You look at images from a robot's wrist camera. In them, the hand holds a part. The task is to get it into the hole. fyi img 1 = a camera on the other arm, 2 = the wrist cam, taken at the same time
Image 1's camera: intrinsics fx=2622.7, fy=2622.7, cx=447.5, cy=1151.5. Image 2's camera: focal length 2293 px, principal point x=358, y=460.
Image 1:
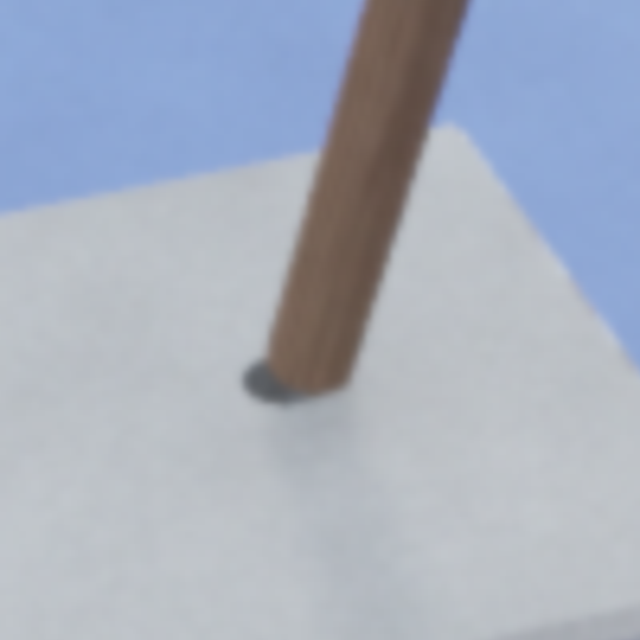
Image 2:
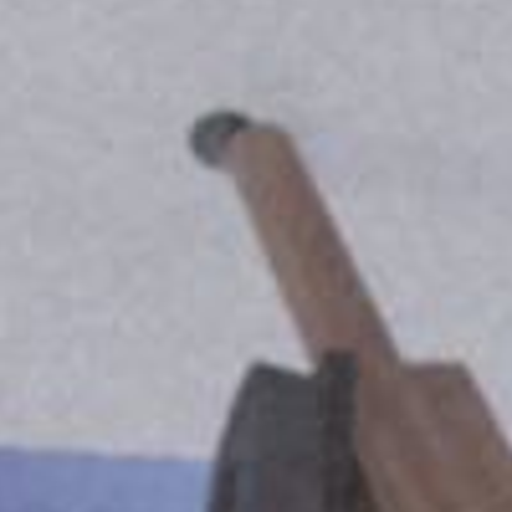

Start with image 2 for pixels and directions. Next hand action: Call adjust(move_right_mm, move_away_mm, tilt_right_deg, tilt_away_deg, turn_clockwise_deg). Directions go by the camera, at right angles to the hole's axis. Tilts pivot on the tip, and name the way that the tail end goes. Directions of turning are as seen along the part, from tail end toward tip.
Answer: adjust(-2.8, 0.5, -11, 15, 0)
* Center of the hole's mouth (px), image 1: x=287, y=378
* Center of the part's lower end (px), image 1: x=305, y=373
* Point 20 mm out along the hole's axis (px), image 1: x=263, y=91
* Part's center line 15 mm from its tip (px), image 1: x=363, y=180
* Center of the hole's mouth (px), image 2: x=226, y=141
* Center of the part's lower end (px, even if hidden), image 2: x=260, y=153
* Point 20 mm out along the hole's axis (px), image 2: x=212, y=296
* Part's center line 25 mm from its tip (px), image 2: x=318, y=279
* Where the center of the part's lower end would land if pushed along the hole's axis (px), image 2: x=261, y=139
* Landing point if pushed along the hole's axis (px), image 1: x=307, y=399
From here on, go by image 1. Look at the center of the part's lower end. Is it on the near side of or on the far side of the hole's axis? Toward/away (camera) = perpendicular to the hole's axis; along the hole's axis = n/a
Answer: Near side
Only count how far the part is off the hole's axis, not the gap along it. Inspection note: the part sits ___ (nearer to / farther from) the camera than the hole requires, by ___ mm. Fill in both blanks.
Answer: Nearer to, 2.6 mm
